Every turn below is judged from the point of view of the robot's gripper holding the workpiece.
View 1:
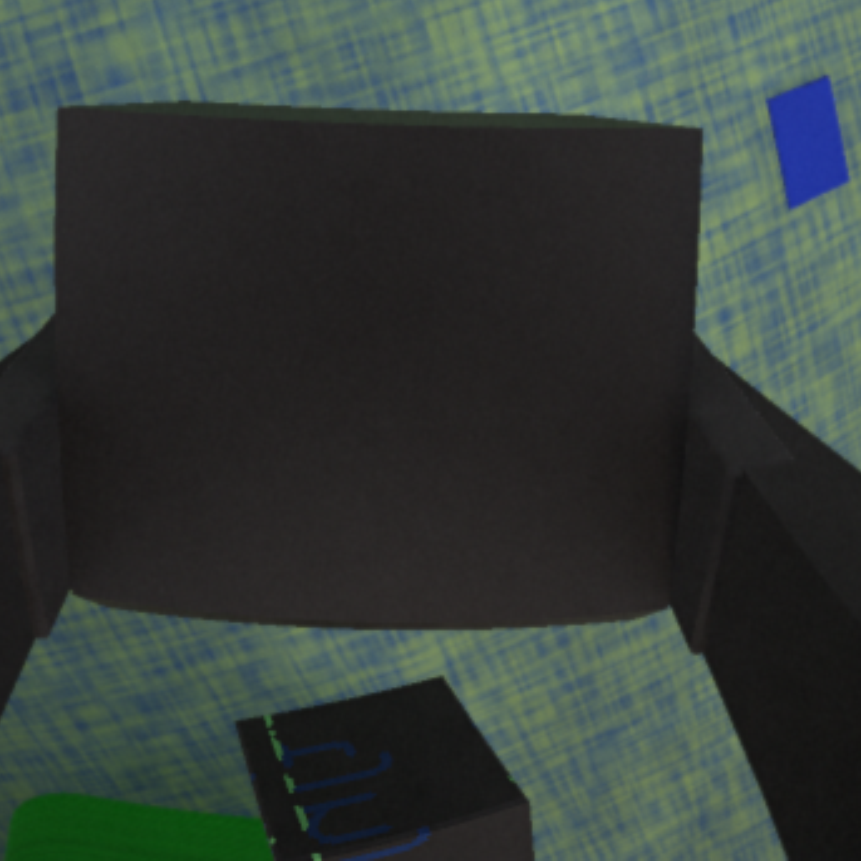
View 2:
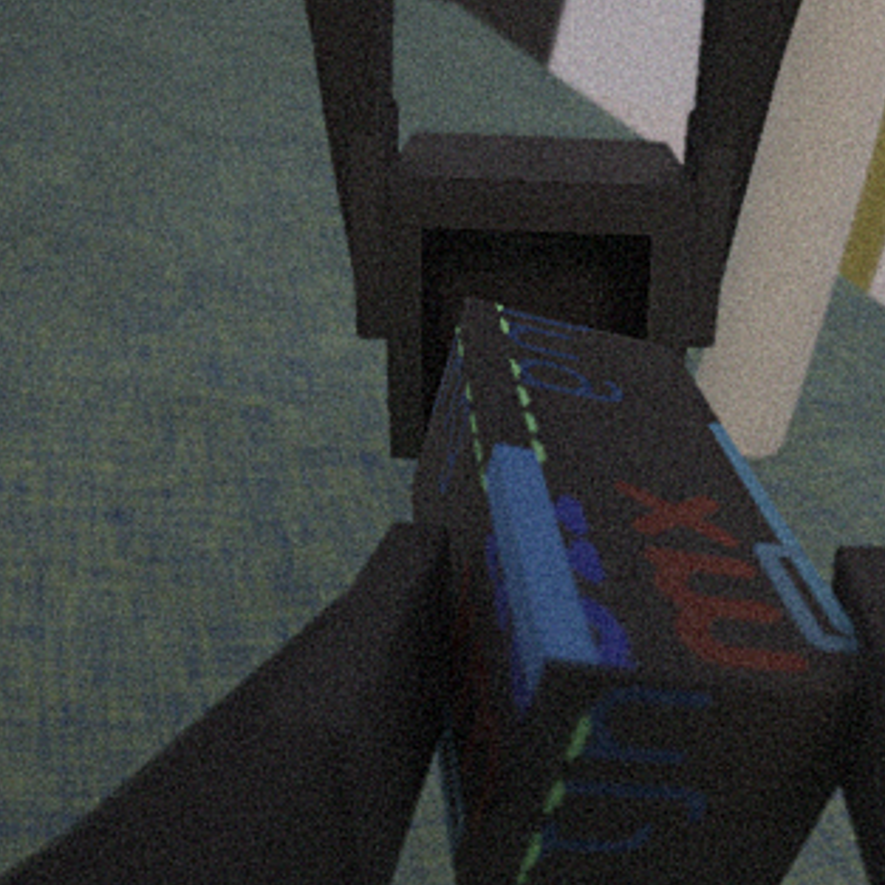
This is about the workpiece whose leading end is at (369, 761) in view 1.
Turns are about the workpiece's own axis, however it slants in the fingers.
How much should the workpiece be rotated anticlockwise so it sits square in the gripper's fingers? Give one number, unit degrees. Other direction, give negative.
17

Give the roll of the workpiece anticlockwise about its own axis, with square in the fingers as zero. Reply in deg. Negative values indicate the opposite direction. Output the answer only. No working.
-17
